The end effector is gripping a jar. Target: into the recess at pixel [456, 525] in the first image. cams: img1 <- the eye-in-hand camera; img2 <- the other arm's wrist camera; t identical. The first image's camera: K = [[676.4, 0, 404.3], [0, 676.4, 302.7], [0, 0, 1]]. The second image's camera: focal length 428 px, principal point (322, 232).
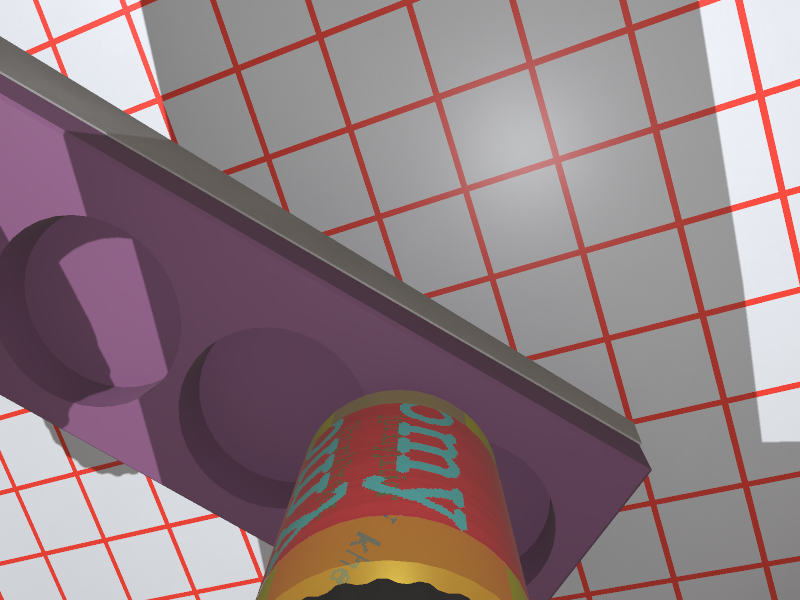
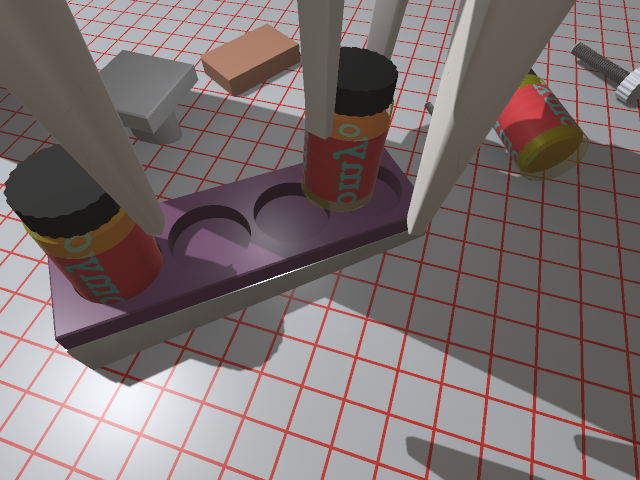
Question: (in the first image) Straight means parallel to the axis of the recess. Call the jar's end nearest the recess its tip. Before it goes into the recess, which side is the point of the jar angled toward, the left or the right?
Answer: It's angled toward the left.
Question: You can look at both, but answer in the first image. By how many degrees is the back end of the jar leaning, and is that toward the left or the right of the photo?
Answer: 4.8°, toward the right.
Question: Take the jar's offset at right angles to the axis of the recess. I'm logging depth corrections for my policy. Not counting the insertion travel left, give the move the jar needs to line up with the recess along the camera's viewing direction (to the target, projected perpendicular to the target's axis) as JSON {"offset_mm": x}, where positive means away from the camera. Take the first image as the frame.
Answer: {"offset_mm": 10.5}
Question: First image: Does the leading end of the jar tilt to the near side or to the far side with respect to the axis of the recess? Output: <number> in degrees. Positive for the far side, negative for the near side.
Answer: 1.7
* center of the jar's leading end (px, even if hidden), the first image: (400, 476)
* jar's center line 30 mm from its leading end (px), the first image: (396, 566)
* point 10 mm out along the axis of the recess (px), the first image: (455, 554)
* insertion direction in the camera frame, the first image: [0.10, -0.26, 0.96]
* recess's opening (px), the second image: (366, 187)
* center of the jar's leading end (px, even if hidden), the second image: (337, 188)
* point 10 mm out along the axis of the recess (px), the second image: (368, 175)
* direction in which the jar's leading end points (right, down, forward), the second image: [-0.08, 0.65, 0.75]
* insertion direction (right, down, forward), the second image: [-0.05, 0.59, 0.80]
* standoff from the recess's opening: 1.7 mm
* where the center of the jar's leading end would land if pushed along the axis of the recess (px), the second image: (336, 190)
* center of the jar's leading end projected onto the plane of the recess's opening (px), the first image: (401, 472)
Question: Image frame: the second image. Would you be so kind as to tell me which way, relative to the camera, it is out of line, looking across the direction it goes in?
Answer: Toward the camera
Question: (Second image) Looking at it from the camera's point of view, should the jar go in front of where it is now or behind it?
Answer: behind
